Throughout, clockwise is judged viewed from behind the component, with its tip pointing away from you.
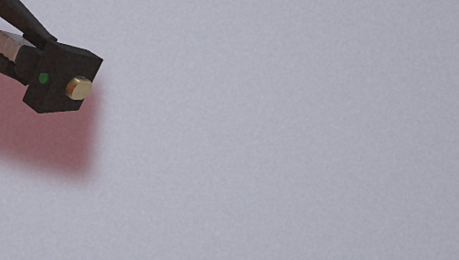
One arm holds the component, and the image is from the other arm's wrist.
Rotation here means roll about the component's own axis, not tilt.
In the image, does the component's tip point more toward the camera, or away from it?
toward
